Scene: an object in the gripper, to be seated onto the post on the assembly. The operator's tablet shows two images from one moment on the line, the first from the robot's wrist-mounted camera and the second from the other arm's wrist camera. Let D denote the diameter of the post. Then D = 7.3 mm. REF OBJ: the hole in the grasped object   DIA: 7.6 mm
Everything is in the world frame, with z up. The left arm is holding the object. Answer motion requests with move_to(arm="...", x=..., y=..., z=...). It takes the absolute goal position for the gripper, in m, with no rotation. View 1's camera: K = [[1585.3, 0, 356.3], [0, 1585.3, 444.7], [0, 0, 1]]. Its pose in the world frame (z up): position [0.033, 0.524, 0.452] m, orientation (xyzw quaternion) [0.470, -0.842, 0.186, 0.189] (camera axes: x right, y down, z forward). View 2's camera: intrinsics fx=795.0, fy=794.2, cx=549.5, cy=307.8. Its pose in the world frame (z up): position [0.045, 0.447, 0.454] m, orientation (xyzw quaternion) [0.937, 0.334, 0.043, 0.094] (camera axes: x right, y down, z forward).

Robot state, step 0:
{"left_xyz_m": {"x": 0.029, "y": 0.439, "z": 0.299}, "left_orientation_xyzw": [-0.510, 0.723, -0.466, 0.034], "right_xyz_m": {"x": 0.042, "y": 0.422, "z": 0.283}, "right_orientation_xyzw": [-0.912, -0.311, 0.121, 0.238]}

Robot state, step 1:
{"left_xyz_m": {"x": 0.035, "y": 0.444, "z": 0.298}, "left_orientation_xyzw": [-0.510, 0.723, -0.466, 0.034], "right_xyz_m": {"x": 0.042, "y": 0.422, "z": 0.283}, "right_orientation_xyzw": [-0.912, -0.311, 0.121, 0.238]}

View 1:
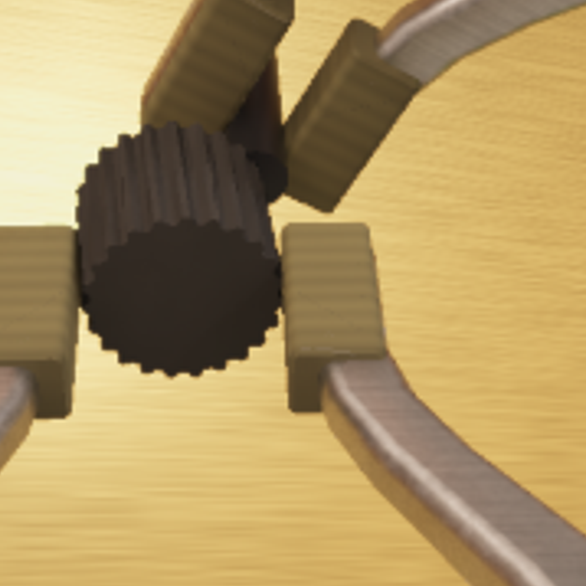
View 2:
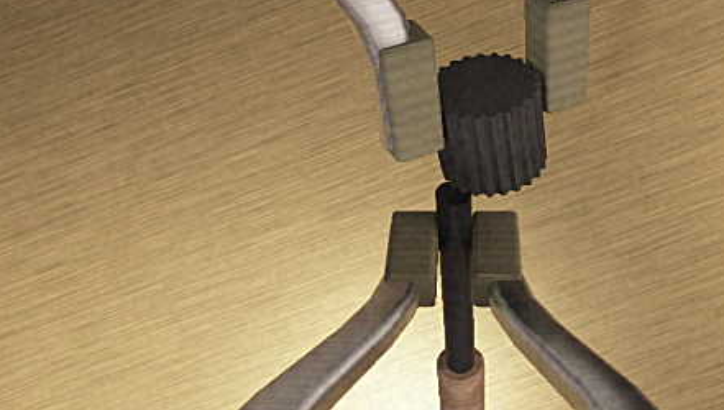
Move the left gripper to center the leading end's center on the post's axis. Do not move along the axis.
move_to(arm="left", x=0.031, y=0.436, z=0.303)
